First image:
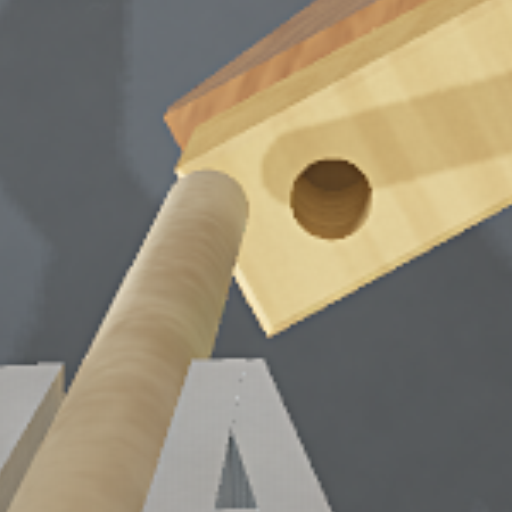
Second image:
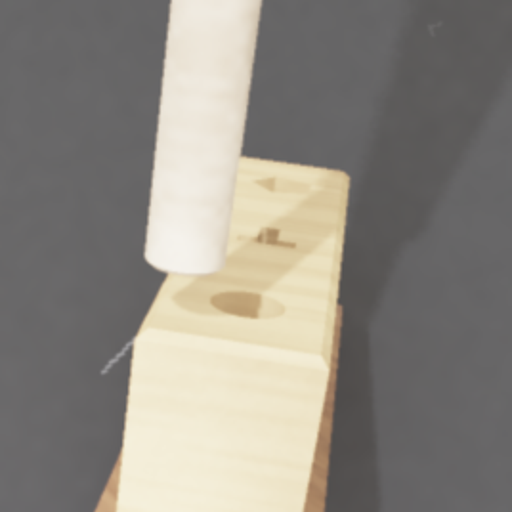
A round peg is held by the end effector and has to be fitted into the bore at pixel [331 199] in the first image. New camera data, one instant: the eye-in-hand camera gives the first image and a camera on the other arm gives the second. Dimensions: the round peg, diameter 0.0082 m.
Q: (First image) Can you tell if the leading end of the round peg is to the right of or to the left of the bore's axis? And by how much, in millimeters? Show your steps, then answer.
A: Tip at [207, 209], bore at [331, 199]
Gap along the axis ≈ 6.9 mm
Pushed straight in, it lands at [213, 192]
Its miss has a component of 117.8 px to the left
Scale that way ≈ 9.83 px/mm
Offset = 117.8 / 9.83 = 12.0 mm
So: Left, 12.0 mm
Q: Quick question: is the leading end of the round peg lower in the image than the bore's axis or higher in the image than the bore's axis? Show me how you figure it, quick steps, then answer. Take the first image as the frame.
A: Tip at [207, 209], bore at [331, 199]
Gap along the axis ≈ 6.9 mm
Pushed straight in, it lands at [213, 192]
Its miss has a component of 8.4 px toward the top of the picture
Scale that way ≈ 9.67 px/mm
Offset = 8.4 / 9.67 = 0.9 mm
So: Higher
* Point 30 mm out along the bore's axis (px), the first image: [327, 286]
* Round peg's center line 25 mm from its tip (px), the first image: [177, 285]
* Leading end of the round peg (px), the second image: [184, 264]
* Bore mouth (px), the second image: [247, 304]
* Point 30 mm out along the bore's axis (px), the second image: [290, 22]
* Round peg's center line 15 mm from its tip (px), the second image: [202, 115]
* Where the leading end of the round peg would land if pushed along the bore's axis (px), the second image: [177, 327]
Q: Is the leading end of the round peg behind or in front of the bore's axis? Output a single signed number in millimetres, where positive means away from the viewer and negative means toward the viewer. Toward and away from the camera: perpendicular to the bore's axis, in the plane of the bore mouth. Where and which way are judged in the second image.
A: -9.6
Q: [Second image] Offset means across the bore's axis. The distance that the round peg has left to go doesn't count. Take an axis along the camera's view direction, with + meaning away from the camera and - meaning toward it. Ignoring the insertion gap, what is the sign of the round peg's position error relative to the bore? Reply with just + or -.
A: -
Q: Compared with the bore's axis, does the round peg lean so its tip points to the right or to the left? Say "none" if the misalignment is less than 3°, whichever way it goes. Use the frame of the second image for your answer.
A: none
